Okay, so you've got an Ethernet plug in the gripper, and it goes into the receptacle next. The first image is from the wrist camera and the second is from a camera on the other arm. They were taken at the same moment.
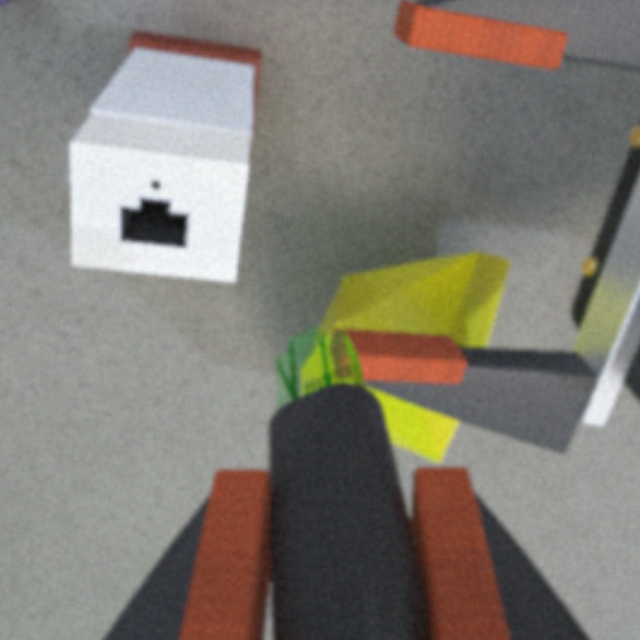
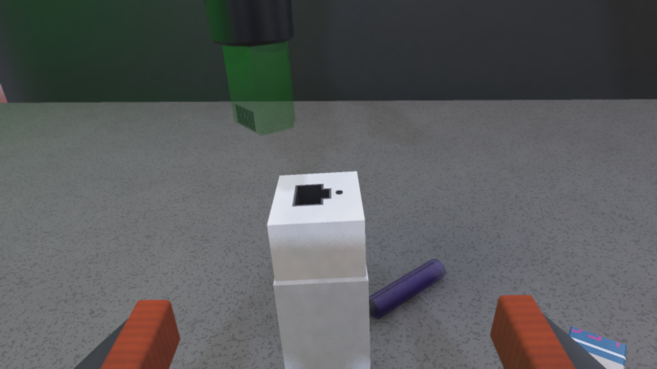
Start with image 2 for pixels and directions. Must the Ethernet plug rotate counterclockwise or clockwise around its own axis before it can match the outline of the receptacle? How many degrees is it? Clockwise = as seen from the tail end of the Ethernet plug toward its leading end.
clockwise, 34 degrees

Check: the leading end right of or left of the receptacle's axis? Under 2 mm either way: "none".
left

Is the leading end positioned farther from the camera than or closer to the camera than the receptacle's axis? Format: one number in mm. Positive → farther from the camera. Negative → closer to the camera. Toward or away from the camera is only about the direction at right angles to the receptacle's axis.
-28.3

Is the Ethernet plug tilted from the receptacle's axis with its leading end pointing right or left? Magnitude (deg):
0 degrees
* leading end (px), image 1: (317, 357)
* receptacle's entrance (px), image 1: (153, 227)
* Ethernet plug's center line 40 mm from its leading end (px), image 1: (345, 577)
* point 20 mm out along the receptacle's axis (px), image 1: (137, 281)
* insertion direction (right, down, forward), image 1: [-0.09, -0.50, 0.86]
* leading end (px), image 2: (263, 125)
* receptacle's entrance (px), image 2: (308, 194)
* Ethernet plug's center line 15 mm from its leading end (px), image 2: (252, 40)
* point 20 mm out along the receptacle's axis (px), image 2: (302, 125)
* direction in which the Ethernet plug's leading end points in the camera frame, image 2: [0.06, 0.90, 0.42]
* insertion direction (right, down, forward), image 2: [0.06, 0.90, 0.42]
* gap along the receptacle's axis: 29.2 mm
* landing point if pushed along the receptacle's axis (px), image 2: (280, 256)
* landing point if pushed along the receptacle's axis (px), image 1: (306, 268)

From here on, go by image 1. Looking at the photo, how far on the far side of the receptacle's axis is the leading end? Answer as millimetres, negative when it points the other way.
6.1

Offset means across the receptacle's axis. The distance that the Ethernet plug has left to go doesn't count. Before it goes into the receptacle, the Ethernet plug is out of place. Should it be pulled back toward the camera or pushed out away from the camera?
Pulled back
